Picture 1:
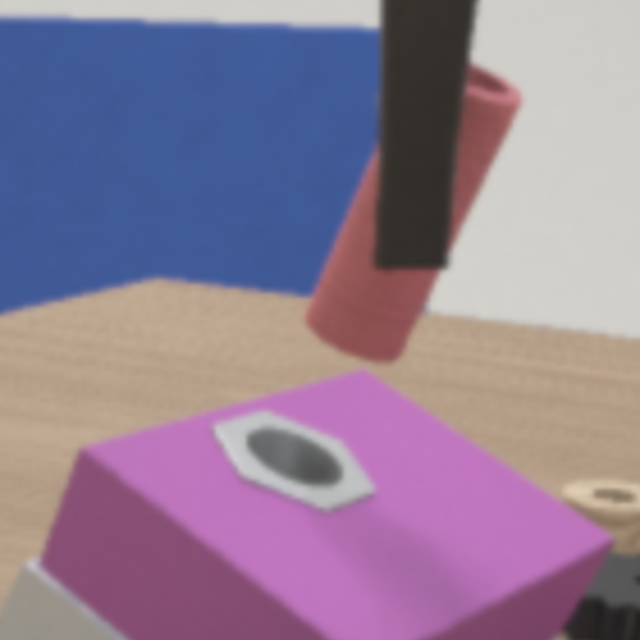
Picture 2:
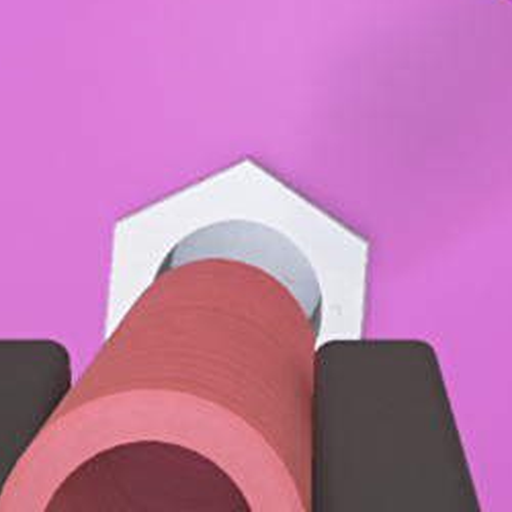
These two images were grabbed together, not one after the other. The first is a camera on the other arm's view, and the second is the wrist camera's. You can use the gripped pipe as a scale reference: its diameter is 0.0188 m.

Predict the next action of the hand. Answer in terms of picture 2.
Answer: It's lined up and straight, so push it straight in.
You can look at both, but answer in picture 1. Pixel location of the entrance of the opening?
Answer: (295, 457)
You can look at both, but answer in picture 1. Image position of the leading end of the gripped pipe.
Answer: (352, 335)
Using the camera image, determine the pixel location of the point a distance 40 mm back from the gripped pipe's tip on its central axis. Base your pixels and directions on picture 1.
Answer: (450, 119)
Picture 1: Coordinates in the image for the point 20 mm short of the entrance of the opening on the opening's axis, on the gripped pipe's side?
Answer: (337, 364)
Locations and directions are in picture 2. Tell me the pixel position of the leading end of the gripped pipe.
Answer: (215, 361)
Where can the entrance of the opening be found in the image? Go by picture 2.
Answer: (235, 308)
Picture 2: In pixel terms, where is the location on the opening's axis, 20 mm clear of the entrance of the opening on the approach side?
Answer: (221, 350)
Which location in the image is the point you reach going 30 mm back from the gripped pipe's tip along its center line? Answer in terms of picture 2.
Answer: (180, 463)
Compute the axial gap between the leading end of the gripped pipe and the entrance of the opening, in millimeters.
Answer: 26 mm
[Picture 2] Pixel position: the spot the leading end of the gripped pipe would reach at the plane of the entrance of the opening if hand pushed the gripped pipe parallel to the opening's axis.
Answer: (234, 304)
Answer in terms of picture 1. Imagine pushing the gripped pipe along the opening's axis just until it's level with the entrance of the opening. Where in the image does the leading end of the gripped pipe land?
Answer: (297, 457)
